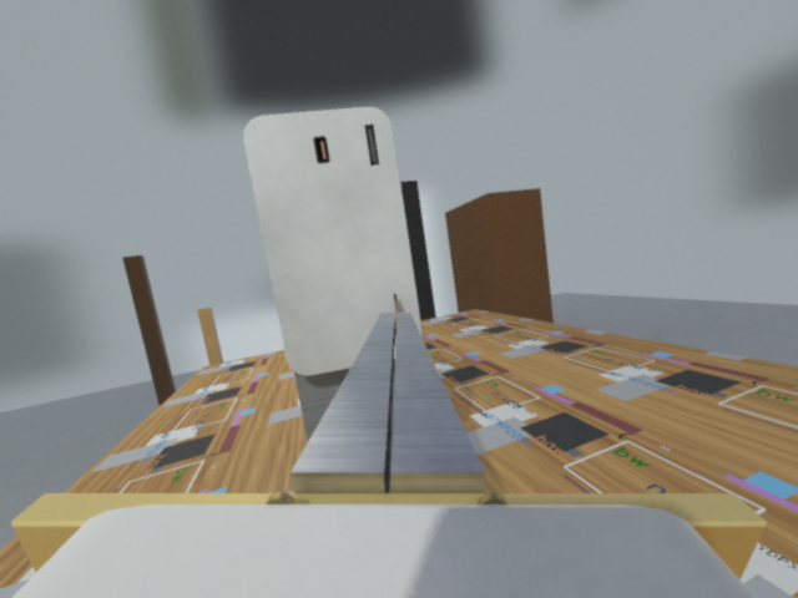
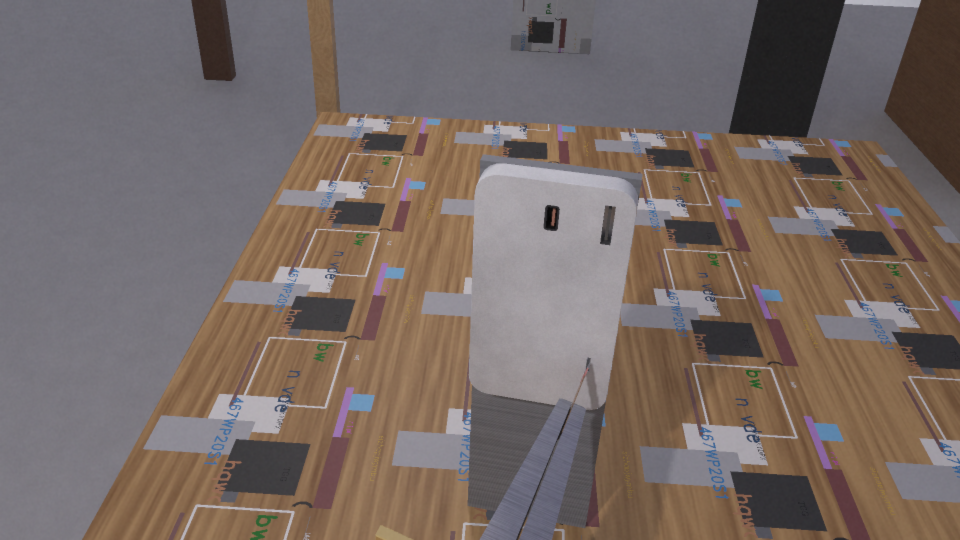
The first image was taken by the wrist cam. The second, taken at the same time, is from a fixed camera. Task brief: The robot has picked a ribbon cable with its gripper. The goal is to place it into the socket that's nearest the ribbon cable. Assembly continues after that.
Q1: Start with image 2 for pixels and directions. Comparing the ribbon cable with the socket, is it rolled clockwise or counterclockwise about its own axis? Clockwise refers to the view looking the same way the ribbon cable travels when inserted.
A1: Clockwise
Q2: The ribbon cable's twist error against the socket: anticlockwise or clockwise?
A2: The twist error is clockwise.
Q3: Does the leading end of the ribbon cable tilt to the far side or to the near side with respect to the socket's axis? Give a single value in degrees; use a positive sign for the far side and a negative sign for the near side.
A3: -11
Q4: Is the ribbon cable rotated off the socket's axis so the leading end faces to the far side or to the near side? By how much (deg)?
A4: 11° to the near side
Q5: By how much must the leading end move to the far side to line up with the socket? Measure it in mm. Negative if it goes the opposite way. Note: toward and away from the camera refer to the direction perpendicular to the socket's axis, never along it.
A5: -0.3
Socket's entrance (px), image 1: [396, 302]
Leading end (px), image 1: [396, 302]
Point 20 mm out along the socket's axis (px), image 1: [401, 305]
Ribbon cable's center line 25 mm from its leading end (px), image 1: [396, 317]
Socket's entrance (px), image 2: [588, 364]
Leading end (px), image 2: [587, 366]
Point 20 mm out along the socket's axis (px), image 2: [584, 387]
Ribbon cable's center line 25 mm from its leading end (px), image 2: [574, 399]
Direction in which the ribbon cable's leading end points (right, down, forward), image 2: [0.38, -0.65, 0.65]
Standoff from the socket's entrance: 1.4 mm
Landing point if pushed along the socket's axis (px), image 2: [588, 365]
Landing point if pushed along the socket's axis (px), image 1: [396, 302]
